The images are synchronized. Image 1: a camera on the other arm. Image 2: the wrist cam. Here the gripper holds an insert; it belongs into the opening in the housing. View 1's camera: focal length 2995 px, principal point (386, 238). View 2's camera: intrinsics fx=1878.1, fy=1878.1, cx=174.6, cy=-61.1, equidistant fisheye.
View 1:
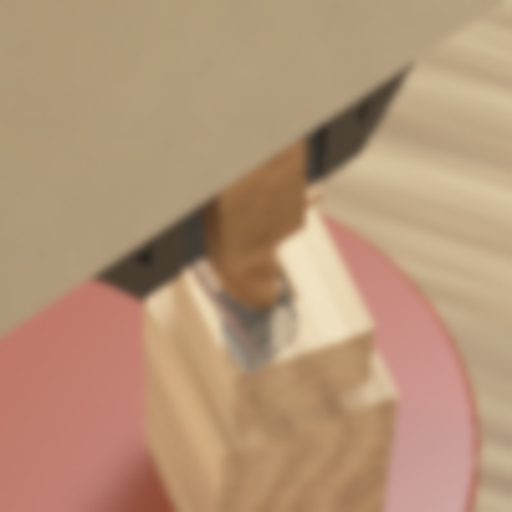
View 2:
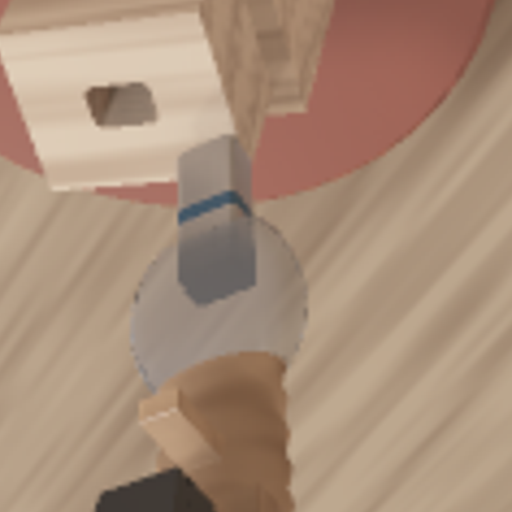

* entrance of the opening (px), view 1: (272, 285)
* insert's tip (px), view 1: (248, 347)
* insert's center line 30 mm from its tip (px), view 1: (237, 221)
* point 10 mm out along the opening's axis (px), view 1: (275, 222)
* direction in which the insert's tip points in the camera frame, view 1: [-0.01, 0.36, 0.93]
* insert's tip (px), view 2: (213, 157)
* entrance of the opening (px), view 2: (121, 105)
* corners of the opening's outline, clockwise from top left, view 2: (81, 88), (147, 81), (161, 122), (96, 129)
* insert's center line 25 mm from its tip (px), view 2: (222, 446)
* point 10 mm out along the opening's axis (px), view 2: (85, 197)
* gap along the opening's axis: 0.7 mm
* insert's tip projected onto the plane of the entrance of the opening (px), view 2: (215, 151)
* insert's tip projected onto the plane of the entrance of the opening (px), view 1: (248, 351)
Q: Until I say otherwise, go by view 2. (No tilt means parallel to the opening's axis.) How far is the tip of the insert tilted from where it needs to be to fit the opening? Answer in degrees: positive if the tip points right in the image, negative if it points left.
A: -13°
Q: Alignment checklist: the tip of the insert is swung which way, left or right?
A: left
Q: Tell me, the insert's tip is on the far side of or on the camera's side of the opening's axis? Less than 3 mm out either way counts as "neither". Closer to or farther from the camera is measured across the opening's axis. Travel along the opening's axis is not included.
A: neither
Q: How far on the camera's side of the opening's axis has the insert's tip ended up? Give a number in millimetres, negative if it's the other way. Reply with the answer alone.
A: -1.0
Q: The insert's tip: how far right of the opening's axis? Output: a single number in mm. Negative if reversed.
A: +7.1
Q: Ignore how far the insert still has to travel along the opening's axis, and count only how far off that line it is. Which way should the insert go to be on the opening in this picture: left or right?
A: left
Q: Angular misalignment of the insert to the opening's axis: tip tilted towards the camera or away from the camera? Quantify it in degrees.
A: towards, 1°
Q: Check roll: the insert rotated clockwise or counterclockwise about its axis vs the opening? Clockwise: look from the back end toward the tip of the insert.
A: counterclockwise
